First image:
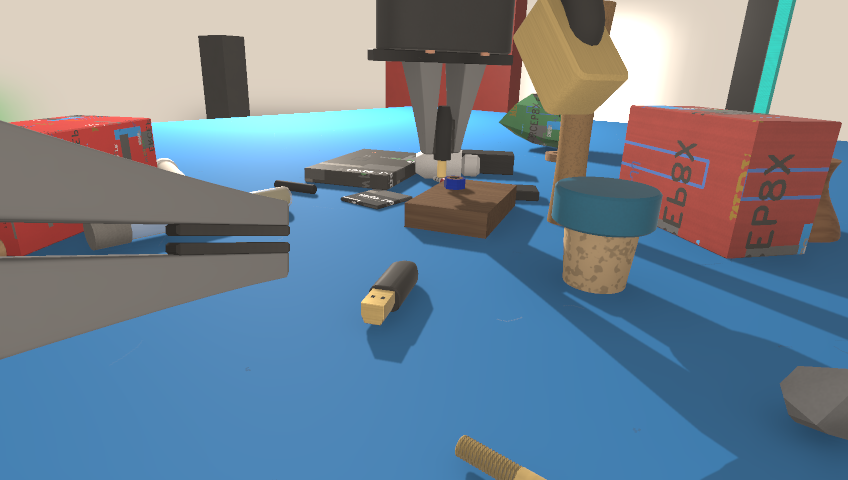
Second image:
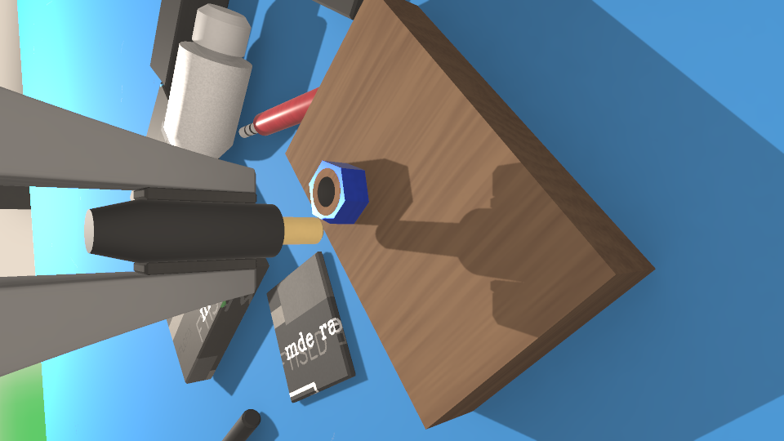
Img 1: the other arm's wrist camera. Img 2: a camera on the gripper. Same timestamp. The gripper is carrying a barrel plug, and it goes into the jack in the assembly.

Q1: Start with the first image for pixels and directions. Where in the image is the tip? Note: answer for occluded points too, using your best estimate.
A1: (441, 177)
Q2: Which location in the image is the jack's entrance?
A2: (454, 177)
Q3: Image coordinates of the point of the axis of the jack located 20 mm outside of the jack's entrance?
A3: (456, 144)
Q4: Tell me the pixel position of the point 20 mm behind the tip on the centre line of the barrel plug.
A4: (442, 144)
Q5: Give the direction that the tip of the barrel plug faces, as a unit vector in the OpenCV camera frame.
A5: [-0.03, 0.95, 0.32]
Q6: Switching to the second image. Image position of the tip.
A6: (318, 230)
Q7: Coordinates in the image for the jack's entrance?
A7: (326, 191)
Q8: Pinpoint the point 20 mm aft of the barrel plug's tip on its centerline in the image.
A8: (226, 230)
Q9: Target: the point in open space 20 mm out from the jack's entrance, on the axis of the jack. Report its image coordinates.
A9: (233, 186)
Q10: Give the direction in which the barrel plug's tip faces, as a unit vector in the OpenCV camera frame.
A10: [0.74, 0.00, 0.67]
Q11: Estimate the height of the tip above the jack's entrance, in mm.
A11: 0.2 mm
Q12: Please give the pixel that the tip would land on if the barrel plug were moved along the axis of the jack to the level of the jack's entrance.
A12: (319, 230)
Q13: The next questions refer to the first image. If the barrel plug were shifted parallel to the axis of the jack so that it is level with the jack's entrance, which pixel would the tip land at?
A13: (441, 177)
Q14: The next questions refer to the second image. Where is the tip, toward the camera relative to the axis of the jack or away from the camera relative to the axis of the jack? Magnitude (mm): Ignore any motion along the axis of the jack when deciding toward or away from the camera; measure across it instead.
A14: Away, 2.2 mm
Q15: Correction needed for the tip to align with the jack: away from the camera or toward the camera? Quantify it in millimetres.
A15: Toward, 2.2 mm
